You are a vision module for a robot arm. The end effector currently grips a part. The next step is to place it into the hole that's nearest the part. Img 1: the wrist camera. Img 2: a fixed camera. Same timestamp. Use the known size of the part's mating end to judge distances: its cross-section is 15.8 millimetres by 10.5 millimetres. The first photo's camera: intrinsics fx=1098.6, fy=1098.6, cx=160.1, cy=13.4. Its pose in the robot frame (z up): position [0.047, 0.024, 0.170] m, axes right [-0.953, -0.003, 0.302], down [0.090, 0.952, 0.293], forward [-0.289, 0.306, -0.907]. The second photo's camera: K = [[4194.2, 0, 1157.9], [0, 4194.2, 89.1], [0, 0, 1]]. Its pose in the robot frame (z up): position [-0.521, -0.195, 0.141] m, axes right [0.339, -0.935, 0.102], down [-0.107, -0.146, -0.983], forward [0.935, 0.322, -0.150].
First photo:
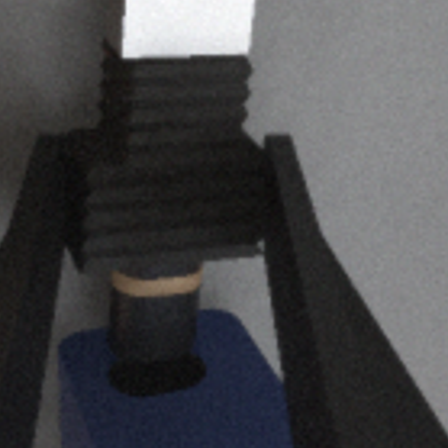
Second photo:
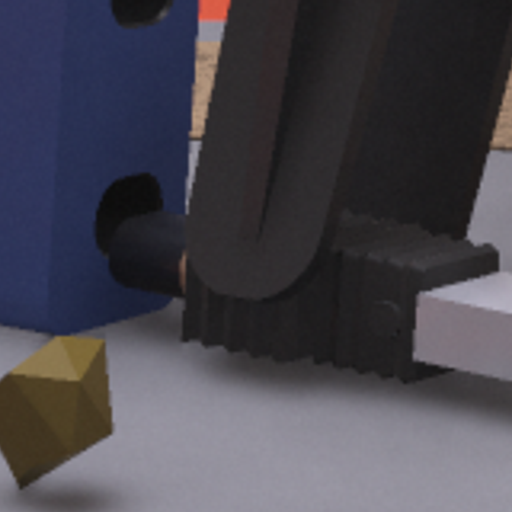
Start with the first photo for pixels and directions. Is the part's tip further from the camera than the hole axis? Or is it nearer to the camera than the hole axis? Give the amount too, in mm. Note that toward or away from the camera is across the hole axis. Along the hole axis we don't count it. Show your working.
The first photo: tip at [150, 345], hole at [157, 371]
The second photo: tip at [140, 248], hole at [129, 215]
Let g be the gap along the axis, d the offset away from the first photo's camera, and s the offset to the right in the first photo
s ≈ -1.1 mm
In the first photo it looks 4.5 mm out along the axis: 0.81 g + 0.59 d = 4.5
In the second photo it looks 4.3 mm across the axis (down is positive): 1.0 d - 0.07 s = 4.3
Solving: g = 2.5 mm, d = 4.2 mm
=> 4.2 mm further

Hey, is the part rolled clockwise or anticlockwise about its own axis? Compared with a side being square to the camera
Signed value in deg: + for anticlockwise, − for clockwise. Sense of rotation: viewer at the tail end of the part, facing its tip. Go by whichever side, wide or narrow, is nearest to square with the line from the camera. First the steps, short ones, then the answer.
Across its tip, its midline runs from [110, 349] to [190, 340]
Square to the camera, that would run from [108, 341] to [192, 348]
So it's rolled about 21° anticlockwise
=> 21

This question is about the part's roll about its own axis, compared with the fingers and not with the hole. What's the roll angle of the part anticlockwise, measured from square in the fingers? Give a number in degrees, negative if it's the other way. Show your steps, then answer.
Across its tip, its midline runs from [110, 349] to [190, 340]
Square in the fingers, that would run from [108, 342] to [192, 348]
So it's rolled about 19° anticlockwise
=> 19

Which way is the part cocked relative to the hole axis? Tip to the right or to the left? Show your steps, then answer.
Tip at [150, 345]
50 mm back along its center line: [173, 76]
If it were straight, that would be at [150, 78]
The difference has a component of 23.2 px to the right
At about 6.18 px/mm, that's 23.2 / 6.18 = 3.8 mm
Its tail end leans asin(3.8 / 50) = 4° that way, so its tip points to the left
=> left

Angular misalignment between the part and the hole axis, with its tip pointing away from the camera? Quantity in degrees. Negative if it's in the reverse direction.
-1

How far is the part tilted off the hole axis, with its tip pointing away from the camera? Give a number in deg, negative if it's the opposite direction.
-1

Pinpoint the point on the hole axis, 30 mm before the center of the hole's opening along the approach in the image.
[157, 216]

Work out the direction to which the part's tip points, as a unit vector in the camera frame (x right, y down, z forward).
[-0.08, 0.96, 0.28]

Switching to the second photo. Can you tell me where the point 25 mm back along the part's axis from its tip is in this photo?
[281, 277]

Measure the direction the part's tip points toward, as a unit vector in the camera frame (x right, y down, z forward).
[-0.91, -0.16, 0.40]

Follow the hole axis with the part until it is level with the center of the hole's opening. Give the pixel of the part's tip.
[126, 245]

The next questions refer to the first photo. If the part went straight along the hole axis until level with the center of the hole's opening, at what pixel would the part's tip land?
[150, 357]
